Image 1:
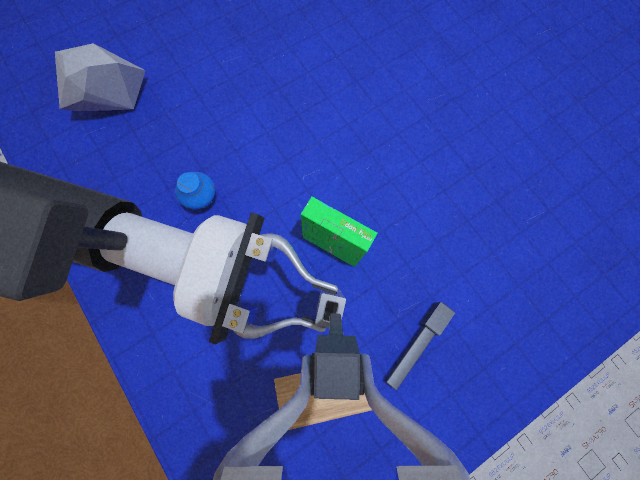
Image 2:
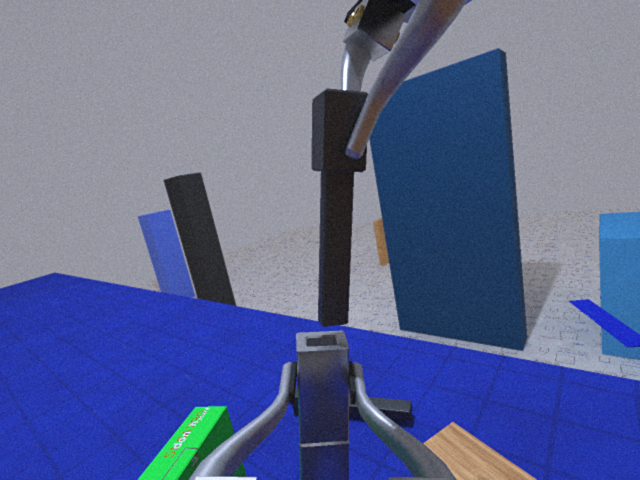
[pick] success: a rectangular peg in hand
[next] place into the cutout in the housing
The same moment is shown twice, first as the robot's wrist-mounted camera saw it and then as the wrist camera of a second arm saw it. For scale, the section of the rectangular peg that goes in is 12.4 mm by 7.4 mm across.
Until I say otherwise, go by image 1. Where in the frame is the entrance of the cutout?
[330, 311]
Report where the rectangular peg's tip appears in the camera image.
[335, 322]
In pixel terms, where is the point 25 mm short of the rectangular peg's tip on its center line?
[335, 331]
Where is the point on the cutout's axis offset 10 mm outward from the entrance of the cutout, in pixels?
[331, 314]
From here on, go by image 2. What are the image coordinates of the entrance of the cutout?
[321, 340]
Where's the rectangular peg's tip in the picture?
[332, 322]
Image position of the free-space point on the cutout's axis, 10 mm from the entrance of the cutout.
[321, 319]
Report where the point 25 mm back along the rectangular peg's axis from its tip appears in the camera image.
[334, 269]
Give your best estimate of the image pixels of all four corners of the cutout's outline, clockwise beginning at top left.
[306, 336], [335, 335], [337, 344], [306, 345]
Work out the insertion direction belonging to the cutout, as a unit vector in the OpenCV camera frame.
[0.02, 0.98, 0.19]
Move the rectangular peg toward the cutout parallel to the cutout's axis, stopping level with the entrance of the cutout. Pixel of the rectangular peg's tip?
[333, 335]
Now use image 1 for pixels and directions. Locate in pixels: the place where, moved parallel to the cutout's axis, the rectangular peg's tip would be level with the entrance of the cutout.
[334, 321]
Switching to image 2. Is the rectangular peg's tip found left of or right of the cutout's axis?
right
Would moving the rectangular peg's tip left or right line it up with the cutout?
left
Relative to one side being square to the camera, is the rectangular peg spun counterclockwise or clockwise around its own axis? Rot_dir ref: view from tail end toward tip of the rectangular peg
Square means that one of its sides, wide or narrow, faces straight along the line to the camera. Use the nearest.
counterclockwise
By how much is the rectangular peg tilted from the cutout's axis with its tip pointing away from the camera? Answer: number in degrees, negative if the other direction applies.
1.3
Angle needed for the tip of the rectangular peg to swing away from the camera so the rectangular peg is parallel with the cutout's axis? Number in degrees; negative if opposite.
-1.3
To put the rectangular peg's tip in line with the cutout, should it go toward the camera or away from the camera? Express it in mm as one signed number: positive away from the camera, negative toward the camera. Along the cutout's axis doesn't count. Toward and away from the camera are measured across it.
-5
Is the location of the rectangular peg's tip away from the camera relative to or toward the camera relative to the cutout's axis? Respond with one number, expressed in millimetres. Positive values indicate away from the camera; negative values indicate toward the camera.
5
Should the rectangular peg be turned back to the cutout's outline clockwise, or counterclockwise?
clockwise
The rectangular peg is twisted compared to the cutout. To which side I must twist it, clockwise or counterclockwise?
Clockwise
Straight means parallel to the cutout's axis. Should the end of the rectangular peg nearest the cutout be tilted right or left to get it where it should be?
right
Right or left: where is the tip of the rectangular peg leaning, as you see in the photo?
left
